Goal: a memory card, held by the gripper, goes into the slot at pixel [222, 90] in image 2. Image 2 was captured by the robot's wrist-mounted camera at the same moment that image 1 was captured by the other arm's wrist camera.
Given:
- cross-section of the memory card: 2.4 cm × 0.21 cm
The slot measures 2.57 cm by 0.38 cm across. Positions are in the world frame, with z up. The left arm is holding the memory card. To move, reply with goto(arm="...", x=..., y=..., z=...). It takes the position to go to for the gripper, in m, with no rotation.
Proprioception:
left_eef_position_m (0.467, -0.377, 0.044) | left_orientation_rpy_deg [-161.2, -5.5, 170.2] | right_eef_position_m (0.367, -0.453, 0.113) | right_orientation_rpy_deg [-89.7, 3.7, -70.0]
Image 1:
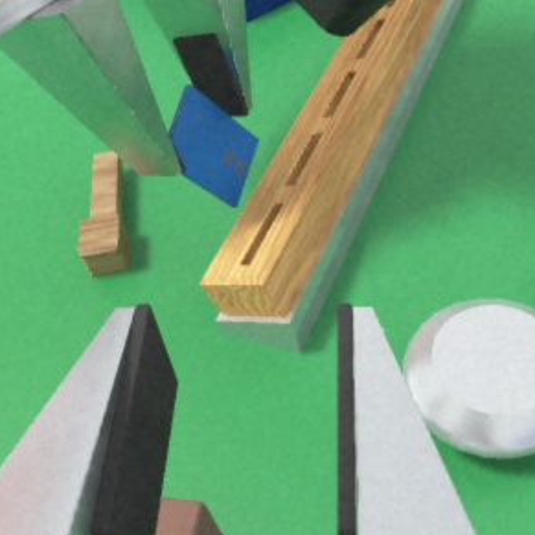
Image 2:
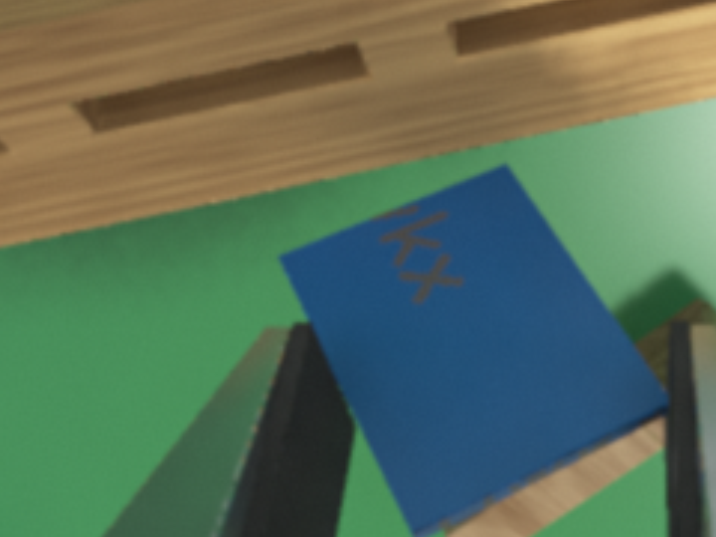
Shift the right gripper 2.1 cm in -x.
goto(arm="right", x=0.346, y=-0.453, z=0.113)
